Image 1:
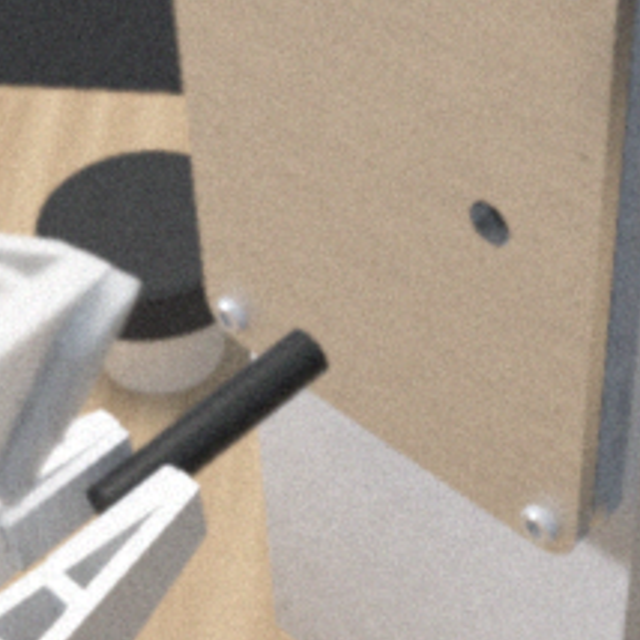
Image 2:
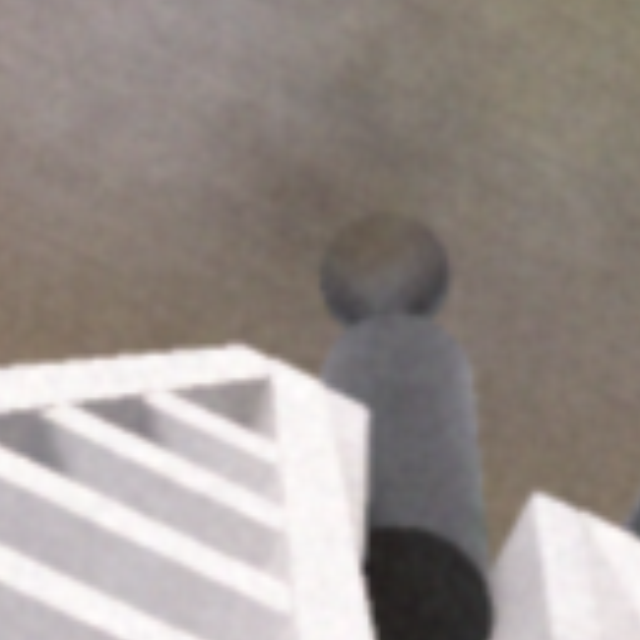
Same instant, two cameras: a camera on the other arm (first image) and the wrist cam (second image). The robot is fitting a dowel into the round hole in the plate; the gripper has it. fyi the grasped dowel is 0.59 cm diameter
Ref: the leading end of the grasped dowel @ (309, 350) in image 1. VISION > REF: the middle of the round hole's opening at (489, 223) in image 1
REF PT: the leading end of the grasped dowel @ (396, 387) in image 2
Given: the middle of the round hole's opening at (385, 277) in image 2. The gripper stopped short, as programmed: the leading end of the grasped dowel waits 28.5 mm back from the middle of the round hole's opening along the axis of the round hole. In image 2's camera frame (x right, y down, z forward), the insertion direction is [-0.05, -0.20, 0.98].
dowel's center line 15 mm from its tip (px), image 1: (208, 430)
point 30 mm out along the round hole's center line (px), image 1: (307, 364)
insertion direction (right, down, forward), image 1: [0.67, -0.55, 0.50]
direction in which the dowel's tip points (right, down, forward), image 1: [0.69, -0.57, 0.45]
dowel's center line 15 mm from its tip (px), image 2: (396, 491)
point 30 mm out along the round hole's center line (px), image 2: (422, 411)
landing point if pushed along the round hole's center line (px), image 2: (365, 264)
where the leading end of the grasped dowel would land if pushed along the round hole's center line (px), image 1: (482, 218)

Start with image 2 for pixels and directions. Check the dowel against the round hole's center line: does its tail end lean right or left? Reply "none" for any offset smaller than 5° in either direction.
none

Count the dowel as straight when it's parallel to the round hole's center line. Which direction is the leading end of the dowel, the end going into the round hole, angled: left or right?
right

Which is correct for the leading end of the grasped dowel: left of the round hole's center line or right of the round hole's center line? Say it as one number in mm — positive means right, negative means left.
-1

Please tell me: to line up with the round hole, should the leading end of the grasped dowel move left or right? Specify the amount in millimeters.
1 mm right

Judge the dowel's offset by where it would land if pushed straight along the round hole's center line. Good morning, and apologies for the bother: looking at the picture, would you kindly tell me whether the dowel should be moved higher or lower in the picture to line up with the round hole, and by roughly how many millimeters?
Lower, by 1 mm

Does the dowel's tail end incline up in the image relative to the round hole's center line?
no

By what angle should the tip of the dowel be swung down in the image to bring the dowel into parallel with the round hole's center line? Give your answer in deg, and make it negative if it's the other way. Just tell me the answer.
2

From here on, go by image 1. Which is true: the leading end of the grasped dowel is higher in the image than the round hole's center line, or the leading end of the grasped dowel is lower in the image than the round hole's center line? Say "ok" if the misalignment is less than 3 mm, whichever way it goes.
ok

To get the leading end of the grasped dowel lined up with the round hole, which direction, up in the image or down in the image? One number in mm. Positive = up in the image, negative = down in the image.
-1
